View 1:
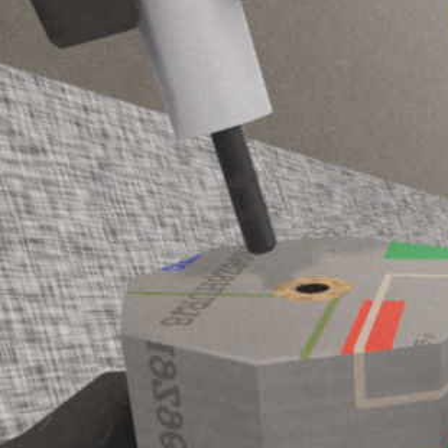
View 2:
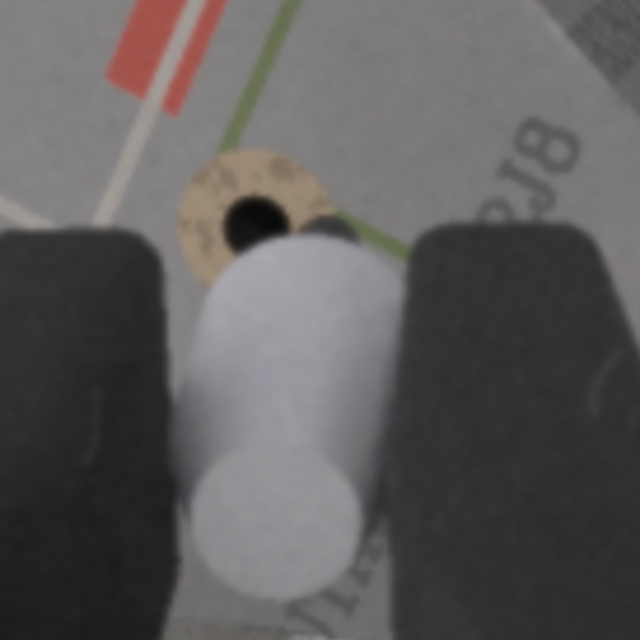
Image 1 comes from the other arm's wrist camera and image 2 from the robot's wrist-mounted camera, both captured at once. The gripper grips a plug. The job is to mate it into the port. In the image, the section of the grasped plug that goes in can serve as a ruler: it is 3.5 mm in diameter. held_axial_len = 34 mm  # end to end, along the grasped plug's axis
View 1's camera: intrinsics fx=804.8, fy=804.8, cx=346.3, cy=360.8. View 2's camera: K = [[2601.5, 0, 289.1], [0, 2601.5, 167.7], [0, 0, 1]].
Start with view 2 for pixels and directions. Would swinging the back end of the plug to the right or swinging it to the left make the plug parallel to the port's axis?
Left

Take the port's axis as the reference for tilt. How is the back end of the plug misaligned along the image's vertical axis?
Tilted down

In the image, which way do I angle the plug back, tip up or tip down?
Tip down

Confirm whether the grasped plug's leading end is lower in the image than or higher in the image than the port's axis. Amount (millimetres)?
1 mm higher

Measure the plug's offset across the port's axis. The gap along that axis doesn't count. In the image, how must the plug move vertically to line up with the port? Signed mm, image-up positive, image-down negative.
-1 mm

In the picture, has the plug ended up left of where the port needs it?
No
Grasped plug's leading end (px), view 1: [263, 251]
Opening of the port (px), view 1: [312, 288]
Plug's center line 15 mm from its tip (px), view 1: [221, 115]
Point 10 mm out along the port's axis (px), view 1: [307, 203]
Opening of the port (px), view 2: [257, 230]
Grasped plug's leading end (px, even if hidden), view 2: [327, 243]
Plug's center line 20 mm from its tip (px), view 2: [300, 388]
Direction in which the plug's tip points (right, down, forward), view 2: [0.07, -0.30, 0.95]
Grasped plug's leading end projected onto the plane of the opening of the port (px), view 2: [354, 217]
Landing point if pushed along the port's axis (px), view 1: [267, 296]
